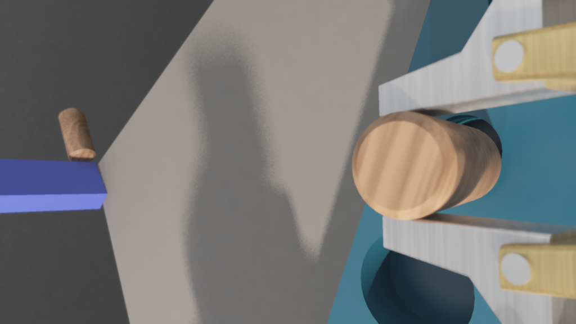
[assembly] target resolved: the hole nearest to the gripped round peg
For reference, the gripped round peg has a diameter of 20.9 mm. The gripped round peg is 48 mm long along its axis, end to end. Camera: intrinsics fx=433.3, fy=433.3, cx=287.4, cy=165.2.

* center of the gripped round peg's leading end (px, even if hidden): [461, 163]
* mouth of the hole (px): [461, 151]
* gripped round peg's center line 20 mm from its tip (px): [440, 164]
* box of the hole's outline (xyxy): [425, 115, 502, 188]
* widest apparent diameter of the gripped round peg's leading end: 63 px
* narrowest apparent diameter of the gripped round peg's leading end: 60 px
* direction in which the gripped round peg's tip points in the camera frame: [0.58, -0.01, 0.82]
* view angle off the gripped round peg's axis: 14°
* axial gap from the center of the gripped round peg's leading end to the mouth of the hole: 4.5 mm
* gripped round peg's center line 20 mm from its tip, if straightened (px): [436, 164]
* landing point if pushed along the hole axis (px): [466, 163]
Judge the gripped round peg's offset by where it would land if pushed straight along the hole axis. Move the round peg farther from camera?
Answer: Yes
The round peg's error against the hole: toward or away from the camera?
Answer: Toward
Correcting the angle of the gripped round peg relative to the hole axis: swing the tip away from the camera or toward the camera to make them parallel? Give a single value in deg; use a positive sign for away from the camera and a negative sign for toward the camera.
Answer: -3
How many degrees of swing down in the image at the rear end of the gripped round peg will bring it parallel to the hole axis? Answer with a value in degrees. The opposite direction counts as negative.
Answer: 0
